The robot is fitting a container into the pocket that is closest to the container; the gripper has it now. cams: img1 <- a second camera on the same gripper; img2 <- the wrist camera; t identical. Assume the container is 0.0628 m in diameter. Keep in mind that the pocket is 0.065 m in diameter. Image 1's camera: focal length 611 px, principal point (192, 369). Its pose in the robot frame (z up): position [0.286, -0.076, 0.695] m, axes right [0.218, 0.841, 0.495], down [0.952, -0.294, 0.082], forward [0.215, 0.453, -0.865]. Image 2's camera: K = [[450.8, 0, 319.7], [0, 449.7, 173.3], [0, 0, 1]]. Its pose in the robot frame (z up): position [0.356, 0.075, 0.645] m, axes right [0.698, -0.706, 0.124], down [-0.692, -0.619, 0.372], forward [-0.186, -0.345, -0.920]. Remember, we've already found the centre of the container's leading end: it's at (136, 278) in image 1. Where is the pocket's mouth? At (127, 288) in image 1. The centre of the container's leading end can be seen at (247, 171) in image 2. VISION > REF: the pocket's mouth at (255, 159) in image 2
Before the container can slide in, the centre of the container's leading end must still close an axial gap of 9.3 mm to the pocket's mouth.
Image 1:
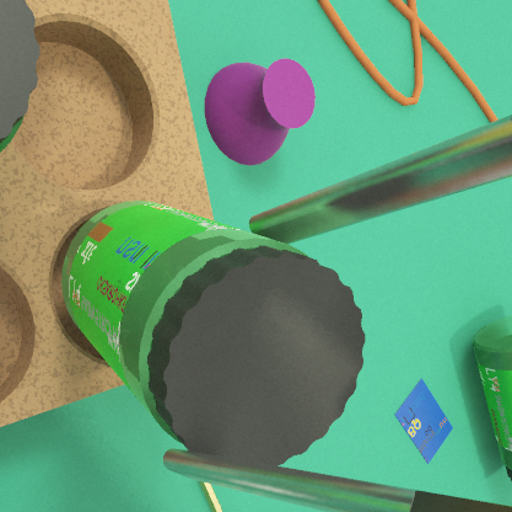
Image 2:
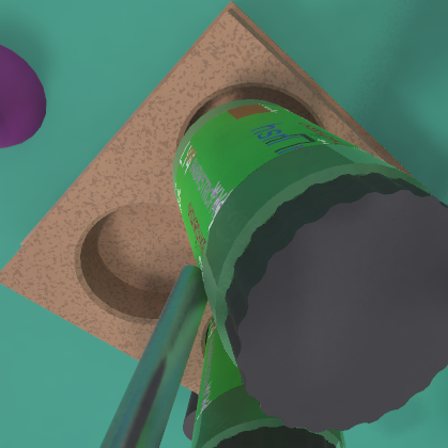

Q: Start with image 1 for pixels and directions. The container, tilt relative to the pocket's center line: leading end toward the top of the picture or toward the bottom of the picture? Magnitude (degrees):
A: up, 14°
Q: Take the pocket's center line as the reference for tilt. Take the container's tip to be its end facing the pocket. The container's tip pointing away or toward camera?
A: away
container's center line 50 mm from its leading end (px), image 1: (182, 309)
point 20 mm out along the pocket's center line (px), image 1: (147, 286)
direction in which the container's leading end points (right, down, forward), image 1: [-0.39, -0.34, 0.85]
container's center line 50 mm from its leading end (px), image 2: (284, 214)
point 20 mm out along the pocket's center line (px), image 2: (254, 175)
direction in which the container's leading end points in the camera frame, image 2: [-0.39, -0.30, 0.87]
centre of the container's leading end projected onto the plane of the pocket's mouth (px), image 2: (248, 163)
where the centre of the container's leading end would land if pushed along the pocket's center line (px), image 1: (127, 279)
